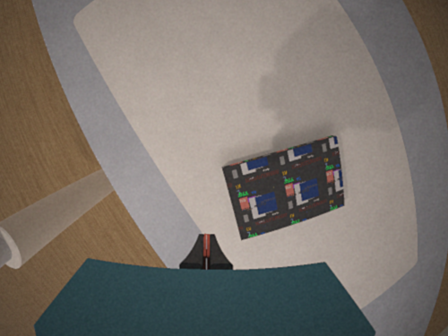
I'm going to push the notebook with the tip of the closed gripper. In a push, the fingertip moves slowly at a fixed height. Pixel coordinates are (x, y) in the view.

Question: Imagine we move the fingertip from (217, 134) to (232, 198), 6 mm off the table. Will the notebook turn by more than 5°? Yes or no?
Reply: Yes

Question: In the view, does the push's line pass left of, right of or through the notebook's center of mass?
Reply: Left of it

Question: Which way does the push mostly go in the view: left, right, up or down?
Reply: down
